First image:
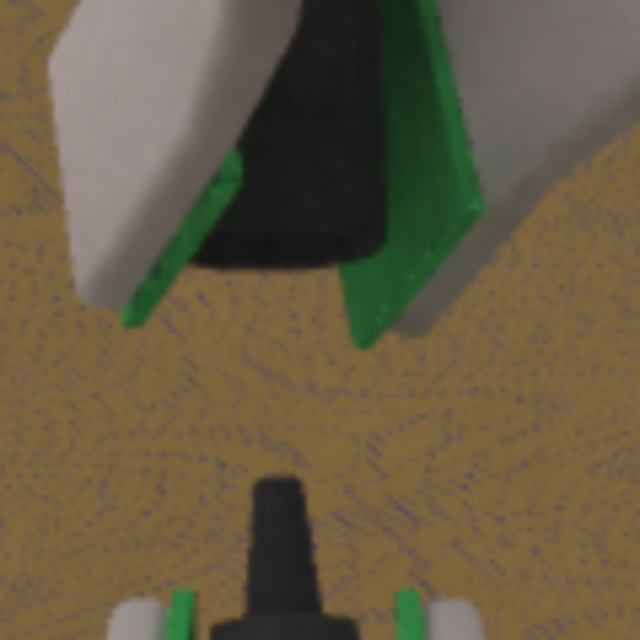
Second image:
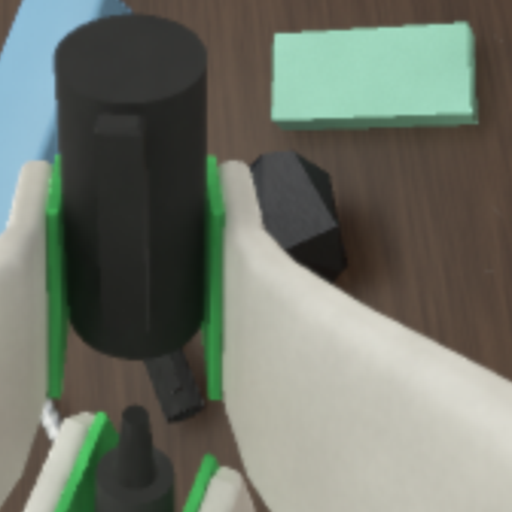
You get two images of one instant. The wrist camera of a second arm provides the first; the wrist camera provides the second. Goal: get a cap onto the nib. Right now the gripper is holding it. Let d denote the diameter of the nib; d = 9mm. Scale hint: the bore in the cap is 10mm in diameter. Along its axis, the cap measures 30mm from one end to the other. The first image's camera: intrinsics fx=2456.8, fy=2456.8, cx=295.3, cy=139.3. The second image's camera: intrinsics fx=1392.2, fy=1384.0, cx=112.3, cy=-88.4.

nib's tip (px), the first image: [278, 482]
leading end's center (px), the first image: [271, 248]
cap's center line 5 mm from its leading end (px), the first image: [269, 163]
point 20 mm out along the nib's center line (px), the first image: [265, 141]
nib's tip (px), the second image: [135, 414]
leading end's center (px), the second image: [136, 309]
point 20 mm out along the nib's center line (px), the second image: [135, 255]
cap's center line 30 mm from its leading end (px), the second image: [130, 56]
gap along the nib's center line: 13.5 mm
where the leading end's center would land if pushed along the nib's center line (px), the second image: [136, 414]
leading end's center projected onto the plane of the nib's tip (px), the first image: [280, 482]

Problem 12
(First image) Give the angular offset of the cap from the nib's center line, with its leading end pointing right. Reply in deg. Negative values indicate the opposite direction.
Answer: -1

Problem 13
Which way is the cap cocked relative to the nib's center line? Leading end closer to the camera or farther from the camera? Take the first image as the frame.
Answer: farther

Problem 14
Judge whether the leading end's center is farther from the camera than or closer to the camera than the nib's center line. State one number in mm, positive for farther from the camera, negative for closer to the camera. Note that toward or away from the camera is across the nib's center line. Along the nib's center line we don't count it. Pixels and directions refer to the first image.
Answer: 0.0
